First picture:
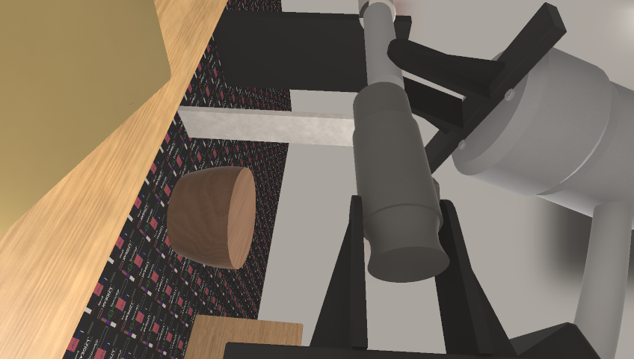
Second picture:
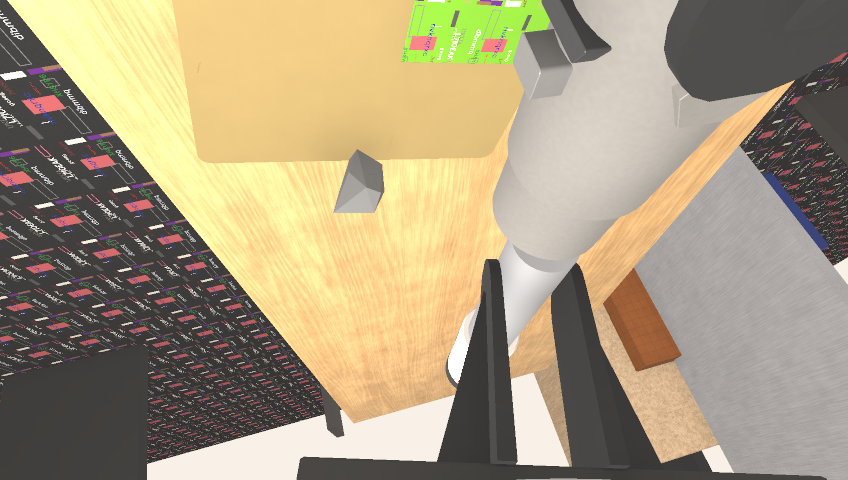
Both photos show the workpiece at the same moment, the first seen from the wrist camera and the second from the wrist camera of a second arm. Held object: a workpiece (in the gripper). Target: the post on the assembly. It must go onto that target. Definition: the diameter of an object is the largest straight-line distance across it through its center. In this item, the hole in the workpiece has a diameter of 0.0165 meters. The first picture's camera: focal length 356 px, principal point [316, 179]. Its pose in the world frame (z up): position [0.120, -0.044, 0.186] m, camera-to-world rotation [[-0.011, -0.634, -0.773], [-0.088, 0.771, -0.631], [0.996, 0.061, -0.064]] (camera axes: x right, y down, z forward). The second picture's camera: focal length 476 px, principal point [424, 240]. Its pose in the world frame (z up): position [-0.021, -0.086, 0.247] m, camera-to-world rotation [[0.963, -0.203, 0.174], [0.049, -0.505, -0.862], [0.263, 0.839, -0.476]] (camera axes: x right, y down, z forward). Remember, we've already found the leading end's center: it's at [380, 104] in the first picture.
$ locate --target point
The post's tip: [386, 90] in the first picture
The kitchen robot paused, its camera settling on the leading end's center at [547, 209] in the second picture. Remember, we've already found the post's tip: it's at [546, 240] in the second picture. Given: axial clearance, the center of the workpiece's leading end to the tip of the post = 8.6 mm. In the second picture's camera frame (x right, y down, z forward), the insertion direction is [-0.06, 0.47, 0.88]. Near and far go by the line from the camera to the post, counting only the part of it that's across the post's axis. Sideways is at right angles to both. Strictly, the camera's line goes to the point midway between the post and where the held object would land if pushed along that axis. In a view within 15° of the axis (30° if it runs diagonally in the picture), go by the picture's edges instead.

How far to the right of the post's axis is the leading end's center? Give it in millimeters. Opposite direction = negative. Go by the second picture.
-3.0
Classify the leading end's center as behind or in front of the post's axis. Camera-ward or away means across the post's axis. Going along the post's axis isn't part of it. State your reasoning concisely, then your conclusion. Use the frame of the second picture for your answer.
The second picture: leading end at [547, 209], post at [546, 240]
The first picture: leading end at [380, 104], post at [386, 90]
Let g be the gap along the axis, d the offset away from the second picture's camera, and s the offset to the right in the second picture
s ≈ -3.0 mm
In the second picture it looks 5.6 mm out along the axis: 0.55 g + 0.84 d + 0.02 s = 5.6
In the first picture it looks 5.5 mm out along the axis: 0.6 g - 0.69 d - 0.39 s = 5.5
Solving: g = 8.5 mm, d = 1.1 mm
Answer: Behind
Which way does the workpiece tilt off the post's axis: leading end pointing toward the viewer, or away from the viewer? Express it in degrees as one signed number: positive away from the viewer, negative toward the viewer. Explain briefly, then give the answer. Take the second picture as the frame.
Leading end at [547, 209]
30 mm back along its center line: [608, 112]
If it were straight, that would be at [604, 105]
The difference has a component of 4.4 px toward the viewer
At about 4.7 px/mm, that's 4.4 / 4.7 = 0.9 mm
Its tail end leans asin(0.9 / 30) = 2° that way, so its leading end points away from the viewer
Answer: 2
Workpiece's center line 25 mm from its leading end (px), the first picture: [387, 146]
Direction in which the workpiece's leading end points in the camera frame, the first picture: [0.00, -0.77, 0.63]
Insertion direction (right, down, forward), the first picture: [0.05, -0.77, 0.63]
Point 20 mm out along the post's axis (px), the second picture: [577, 188]
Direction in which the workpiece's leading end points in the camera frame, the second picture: [-0.07, 0.43, 0.90]
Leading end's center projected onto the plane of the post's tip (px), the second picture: [536, 229]
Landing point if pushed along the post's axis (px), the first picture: [378, 92]
